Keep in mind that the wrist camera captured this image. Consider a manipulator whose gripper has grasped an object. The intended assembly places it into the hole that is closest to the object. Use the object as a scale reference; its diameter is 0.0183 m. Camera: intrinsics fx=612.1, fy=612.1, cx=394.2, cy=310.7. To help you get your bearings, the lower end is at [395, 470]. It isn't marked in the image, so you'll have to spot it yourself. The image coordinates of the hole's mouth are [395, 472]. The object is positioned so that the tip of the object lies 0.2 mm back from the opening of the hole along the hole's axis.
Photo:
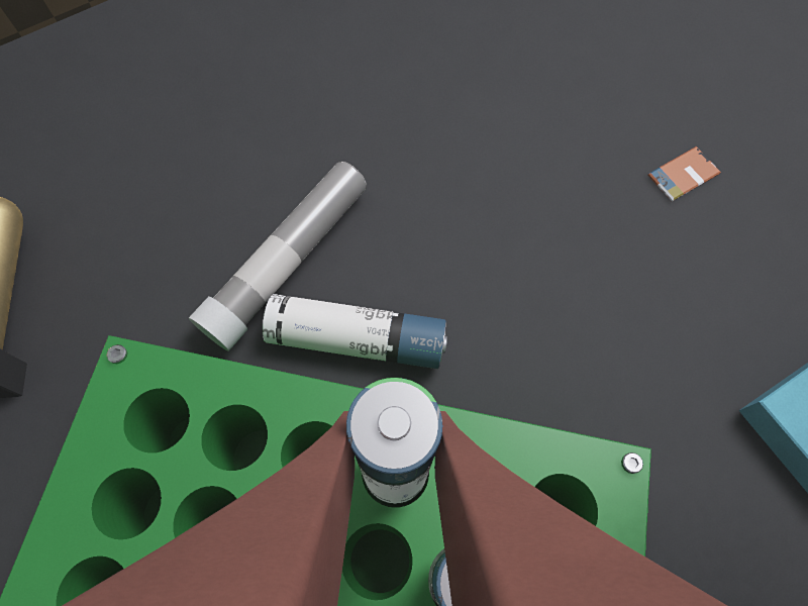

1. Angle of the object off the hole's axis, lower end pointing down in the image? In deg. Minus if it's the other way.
0
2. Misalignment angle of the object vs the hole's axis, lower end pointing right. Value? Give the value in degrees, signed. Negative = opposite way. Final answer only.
0
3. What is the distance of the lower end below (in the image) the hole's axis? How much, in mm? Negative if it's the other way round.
-0.5
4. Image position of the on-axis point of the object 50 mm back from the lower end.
[394, 438]
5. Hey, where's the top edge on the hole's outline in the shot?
[395, 438]
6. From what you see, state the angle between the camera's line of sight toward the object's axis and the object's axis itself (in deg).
7°
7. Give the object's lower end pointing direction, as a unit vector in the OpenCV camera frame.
[0.00, 0.38, 0.93]
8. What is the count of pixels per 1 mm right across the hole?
3.5
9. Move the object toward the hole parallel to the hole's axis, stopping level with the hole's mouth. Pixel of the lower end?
[395, 470]
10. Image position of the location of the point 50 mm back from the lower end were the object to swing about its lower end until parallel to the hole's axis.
[395, 438]
